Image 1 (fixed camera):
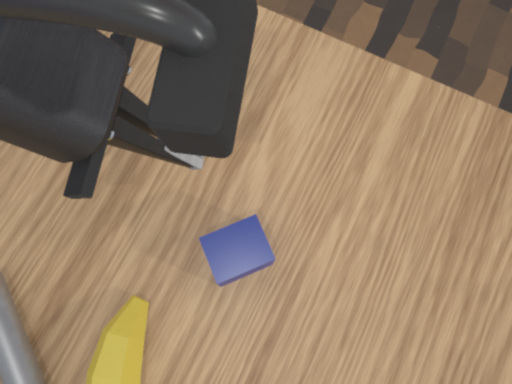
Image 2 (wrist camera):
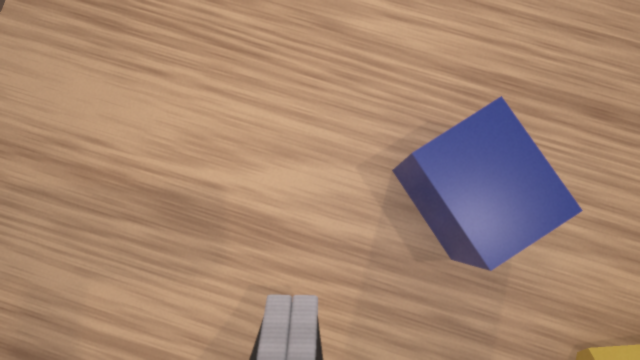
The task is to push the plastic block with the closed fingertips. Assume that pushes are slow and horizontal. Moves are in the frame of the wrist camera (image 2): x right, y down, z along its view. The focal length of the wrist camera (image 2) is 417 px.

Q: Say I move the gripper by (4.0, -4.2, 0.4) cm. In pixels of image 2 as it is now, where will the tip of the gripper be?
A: (430, 154)

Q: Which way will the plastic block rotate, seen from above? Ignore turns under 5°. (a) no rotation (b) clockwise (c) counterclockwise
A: b
